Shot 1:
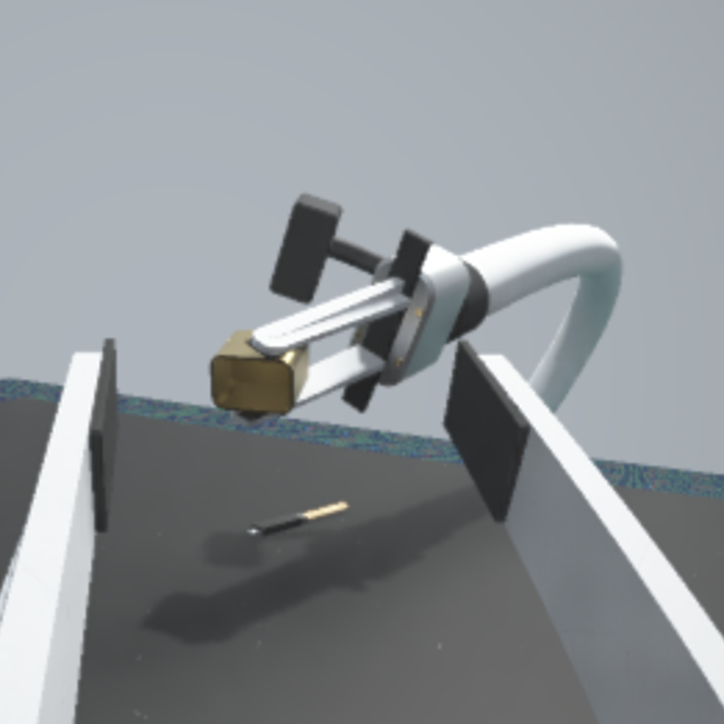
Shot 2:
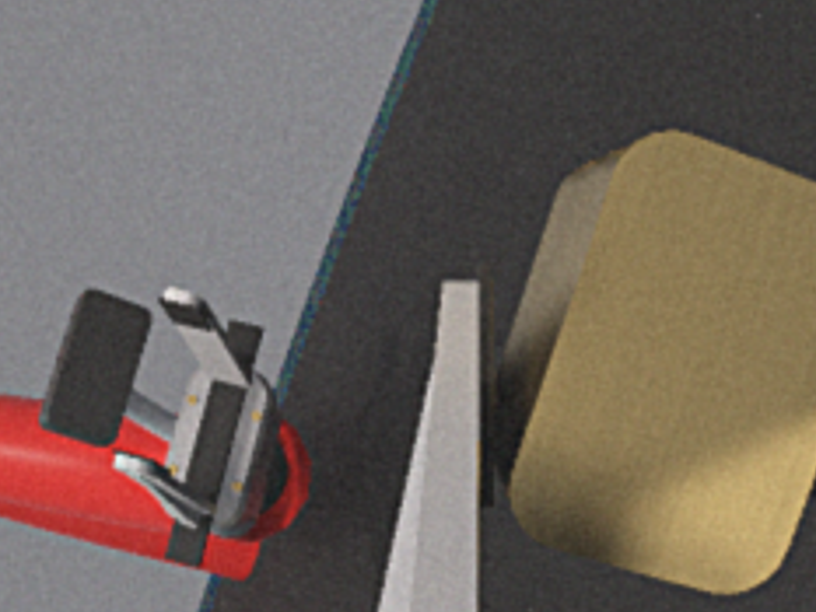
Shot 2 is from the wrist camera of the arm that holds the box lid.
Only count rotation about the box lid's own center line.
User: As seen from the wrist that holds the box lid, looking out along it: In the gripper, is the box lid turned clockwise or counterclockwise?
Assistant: clockwise
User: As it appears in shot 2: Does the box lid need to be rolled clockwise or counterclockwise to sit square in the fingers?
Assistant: counterclockwise
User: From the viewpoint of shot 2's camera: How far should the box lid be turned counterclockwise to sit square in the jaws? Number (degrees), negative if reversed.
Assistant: +19
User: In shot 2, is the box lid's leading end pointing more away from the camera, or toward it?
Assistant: away
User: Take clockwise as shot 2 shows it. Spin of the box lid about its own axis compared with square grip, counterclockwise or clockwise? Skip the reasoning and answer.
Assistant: clockwise
